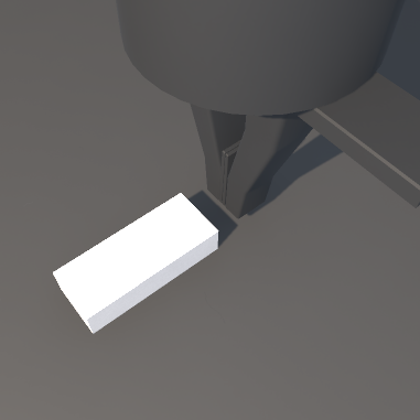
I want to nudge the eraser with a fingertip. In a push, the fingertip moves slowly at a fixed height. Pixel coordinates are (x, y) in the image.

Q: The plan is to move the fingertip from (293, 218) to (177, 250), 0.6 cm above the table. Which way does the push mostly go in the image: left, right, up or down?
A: left

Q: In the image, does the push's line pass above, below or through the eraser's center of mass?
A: Through it

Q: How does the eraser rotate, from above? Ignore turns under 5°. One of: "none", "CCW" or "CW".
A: none
